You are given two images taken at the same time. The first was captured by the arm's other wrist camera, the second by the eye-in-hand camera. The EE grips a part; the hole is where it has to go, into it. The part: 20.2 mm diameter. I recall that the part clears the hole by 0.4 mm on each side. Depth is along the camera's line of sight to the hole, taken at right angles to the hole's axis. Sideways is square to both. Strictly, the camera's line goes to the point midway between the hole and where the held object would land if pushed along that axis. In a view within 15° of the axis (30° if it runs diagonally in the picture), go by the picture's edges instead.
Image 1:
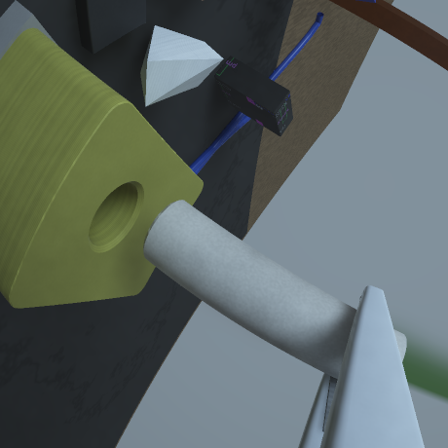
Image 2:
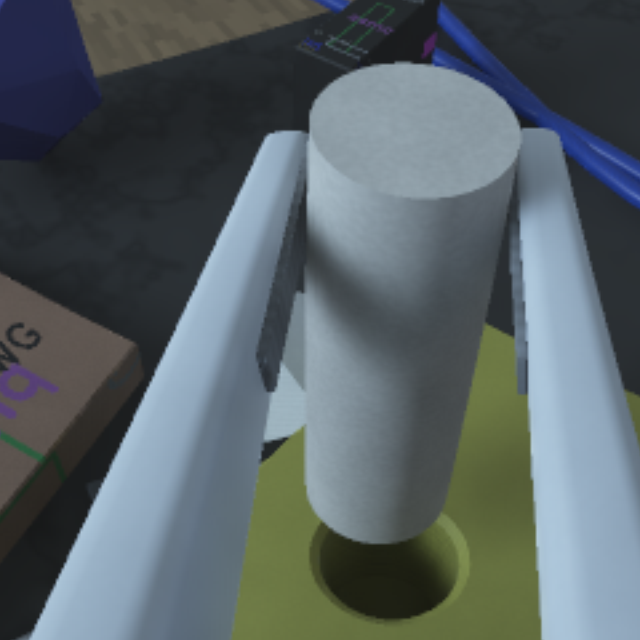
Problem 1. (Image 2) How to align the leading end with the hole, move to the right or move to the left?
Right
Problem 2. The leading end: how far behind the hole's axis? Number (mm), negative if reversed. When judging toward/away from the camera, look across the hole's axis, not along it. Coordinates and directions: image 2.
5.9
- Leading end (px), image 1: [163, 228]
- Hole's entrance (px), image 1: [117, 217]
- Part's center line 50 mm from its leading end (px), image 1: [313, 326]
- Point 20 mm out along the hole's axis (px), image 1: [168, 259]
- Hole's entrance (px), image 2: [389, 557]
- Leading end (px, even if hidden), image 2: [376, 488]
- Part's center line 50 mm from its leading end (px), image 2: [398, 282]
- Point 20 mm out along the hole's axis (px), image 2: [397, 503]
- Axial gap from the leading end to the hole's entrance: 12.8 mm
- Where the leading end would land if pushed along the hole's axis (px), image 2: [372, 523]
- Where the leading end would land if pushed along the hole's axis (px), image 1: [132, 203]
